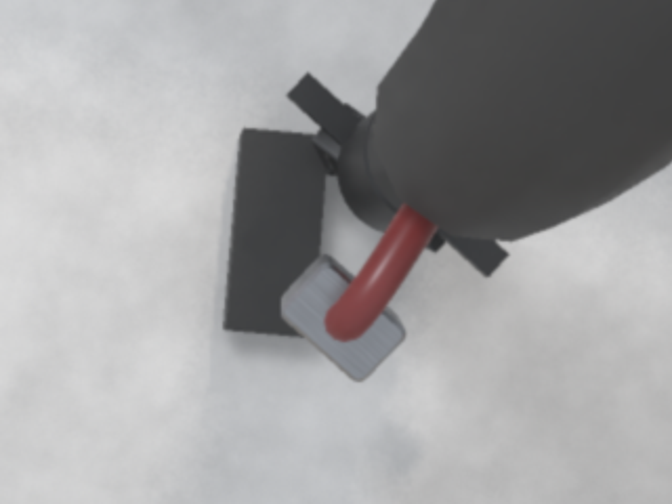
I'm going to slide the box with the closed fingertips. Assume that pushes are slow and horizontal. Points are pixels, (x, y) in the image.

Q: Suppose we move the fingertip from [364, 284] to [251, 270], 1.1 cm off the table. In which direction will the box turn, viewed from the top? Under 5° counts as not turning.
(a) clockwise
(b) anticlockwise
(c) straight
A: a

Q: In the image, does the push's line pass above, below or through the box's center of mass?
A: Below it

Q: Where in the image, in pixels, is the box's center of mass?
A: [275, 233]

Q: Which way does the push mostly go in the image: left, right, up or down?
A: left
